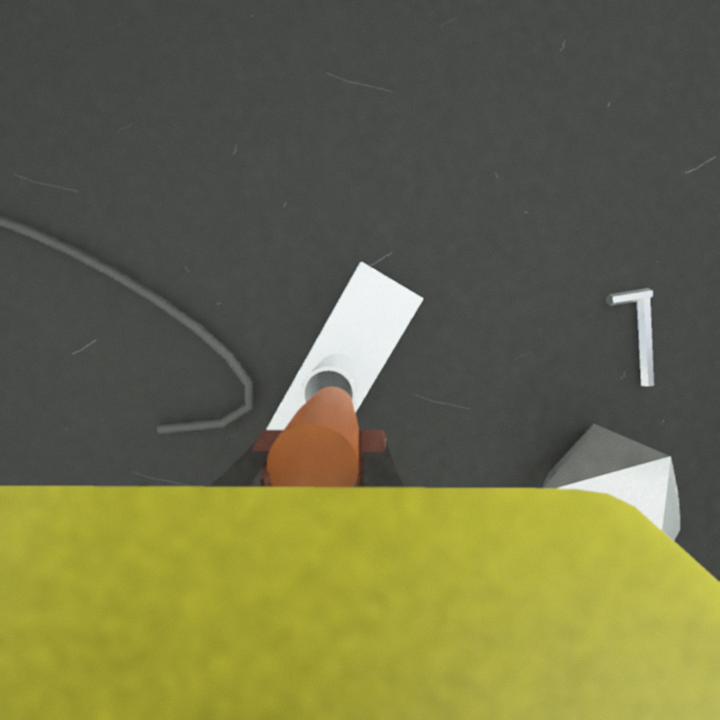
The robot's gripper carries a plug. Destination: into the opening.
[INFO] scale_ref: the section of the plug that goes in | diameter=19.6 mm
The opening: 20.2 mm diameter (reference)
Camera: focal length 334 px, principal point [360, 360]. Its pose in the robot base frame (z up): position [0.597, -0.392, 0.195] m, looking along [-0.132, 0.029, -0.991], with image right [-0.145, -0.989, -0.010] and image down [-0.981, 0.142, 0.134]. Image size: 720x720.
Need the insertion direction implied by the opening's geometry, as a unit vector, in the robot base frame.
[0.00, 0.00, -1.00]
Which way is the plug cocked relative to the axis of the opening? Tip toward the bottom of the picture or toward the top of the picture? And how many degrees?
3° up
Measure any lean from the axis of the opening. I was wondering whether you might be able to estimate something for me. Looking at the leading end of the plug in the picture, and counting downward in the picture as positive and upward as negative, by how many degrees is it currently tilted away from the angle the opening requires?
-3°
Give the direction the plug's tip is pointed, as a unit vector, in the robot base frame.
[0.05, -0.02, -1.00]
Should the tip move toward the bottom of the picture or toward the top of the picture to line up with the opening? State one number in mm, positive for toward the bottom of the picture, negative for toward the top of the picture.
+0.4
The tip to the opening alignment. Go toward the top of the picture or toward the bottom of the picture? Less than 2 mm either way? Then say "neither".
neither
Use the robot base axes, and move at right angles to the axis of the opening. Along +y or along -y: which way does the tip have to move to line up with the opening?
+y
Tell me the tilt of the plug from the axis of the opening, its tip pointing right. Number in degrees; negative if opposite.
+1
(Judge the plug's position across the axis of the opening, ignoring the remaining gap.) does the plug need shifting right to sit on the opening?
no
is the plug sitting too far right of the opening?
yes
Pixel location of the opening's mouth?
[328, 394]
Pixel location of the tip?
[332, 407]
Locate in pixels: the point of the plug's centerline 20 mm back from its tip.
[325, 429]
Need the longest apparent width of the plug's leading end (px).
43
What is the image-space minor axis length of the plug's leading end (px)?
40
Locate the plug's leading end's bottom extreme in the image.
[332, 427]
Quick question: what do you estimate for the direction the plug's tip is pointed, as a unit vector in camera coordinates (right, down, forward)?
[0.02, -0.19, 0.98]
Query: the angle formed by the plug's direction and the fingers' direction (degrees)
6
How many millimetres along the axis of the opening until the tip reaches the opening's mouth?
Hard to tell from nearly end-on: about 11 to 26 mm. A look from the side would settle it.
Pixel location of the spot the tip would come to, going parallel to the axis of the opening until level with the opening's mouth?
[336, 393]
